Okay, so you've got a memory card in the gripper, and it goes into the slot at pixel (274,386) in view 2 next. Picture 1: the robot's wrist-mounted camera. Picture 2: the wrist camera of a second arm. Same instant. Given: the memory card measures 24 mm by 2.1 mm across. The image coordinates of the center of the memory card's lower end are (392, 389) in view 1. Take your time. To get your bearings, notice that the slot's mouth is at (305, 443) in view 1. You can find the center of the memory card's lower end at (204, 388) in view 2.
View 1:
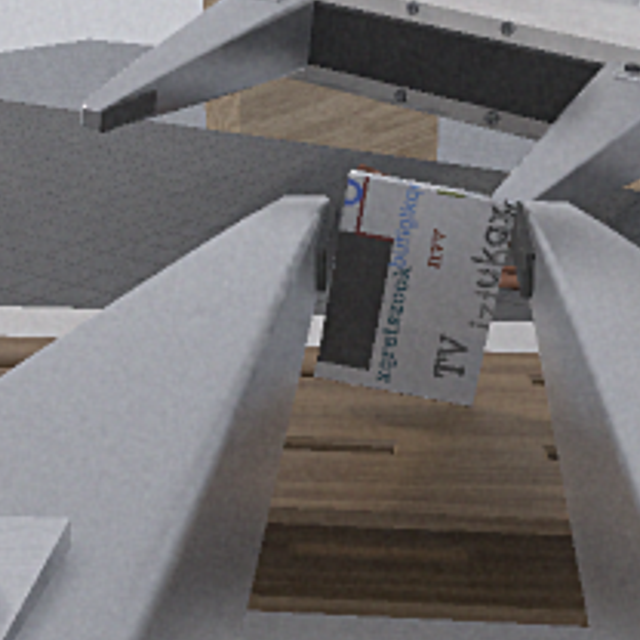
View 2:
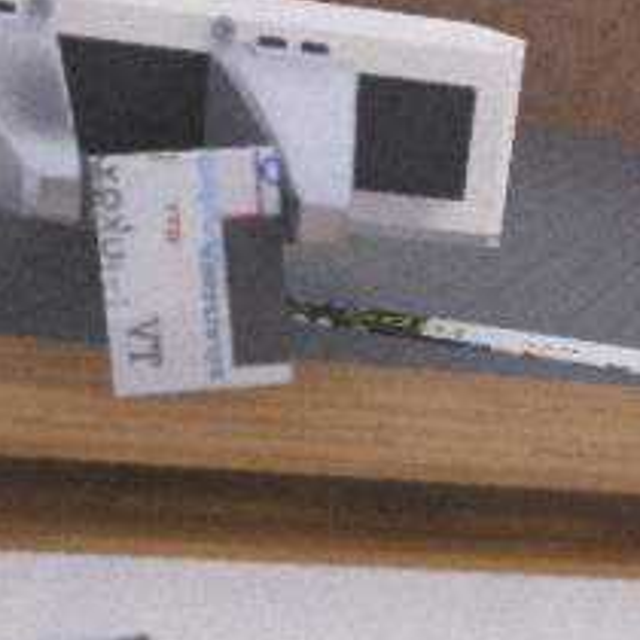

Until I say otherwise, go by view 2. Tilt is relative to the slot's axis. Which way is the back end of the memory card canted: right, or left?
It's canted left.
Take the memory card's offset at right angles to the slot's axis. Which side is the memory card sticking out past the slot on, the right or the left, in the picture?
left
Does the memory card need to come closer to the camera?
No.
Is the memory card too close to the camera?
Yes.
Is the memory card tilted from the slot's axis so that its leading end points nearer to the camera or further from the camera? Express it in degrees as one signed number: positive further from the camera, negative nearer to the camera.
1
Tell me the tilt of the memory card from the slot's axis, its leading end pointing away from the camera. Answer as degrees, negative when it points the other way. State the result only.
1
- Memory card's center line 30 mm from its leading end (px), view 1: (430, 199)
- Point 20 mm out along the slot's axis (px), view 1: (305, 308)
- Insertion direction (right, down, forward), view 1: [0.00, 0.97, 0.25]
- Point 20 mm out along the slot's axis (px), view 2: (287, 251)
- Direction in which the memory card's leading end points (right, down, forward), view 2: [0.01, 0.92, 0.38]
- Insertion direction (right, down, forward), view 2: [-0.15, 0.93, 0.34]
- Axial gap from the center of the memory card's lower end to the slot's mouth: 2 mm
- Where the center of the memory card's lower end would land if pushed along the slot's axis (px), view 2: (202, 405)
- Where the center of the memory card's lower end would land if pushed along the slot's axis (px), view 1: (392, 404)
